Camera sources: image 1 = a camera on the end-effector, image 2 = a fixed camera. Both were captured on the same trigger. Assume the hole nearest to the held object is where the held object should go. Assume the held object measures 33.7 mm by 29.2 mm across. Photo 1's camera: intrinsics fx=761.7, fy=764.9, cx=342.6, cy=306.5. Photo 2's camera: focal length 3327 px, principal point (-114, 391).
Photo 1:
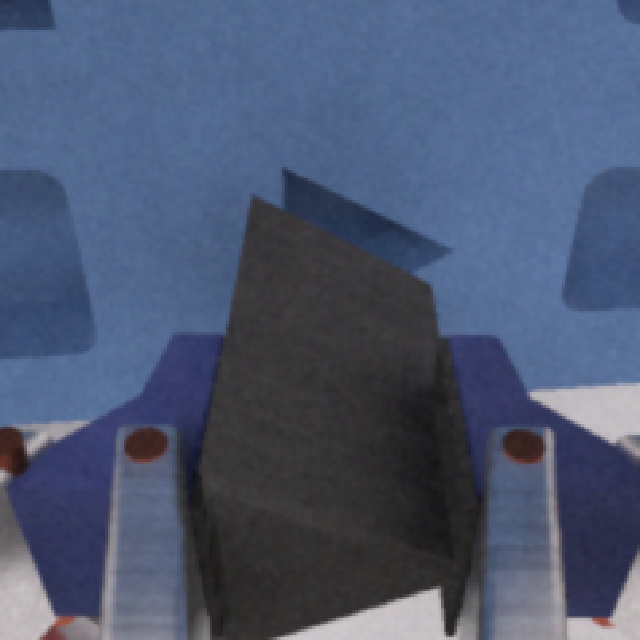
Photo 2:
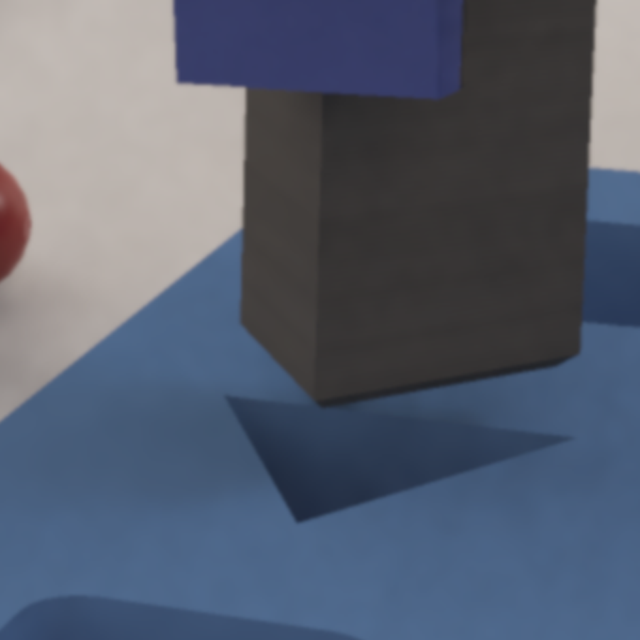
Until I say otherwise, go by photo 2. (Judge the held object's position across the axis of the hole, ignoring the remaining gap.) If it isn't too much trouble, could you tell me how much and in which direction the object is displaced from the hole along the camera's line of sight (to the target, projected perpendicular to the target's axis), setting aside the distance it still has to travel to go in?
5.2 mm away from the camera
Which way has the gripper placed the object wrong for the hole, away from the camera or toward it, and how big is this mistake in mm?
Away from the camera, 5.2 mm.
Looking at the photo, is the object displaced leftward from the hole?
No
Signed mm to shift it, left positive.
0.9 mm
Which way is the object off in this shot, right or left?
It's off to the right.
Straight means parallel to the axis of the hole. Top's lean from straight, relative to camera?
6° away from the camera.
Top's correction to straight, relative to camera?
6° toward the camera.
